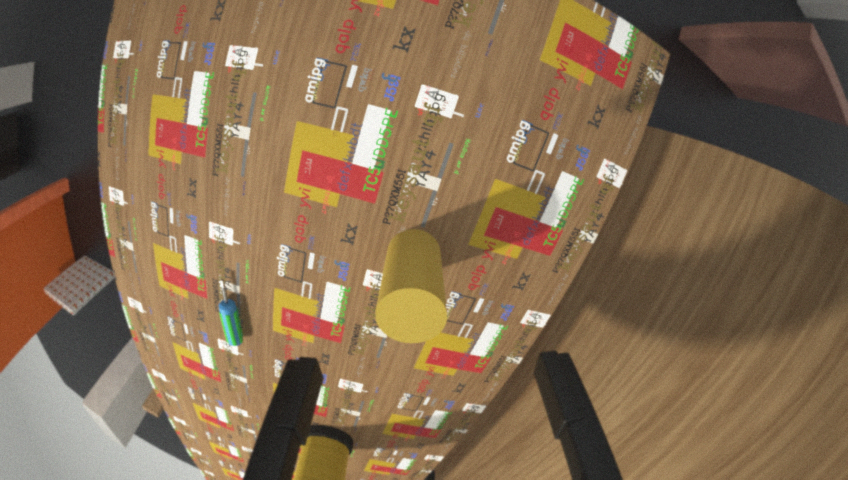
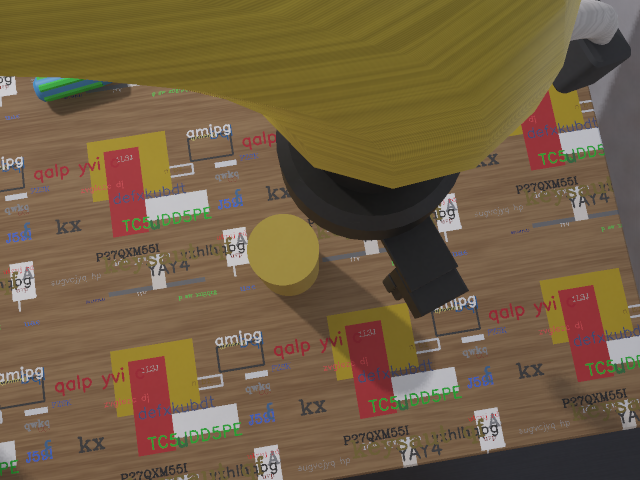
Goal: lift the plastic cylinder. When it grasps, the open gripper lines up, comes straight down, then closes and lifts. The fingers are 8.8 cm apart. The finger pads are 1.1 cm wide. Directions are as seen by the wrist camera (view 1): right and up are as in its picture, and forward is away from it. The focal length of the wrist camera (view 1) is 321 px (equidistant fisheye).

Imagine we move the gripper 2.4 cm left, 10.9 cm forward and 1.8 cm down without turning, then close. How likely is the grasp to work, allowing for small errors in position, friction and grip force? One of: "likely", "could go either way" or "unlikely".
could go either way

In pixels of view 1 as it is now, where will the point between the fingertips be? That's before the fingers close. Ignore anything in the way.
(393, 334)

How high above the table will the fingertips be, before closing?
9.0 cm
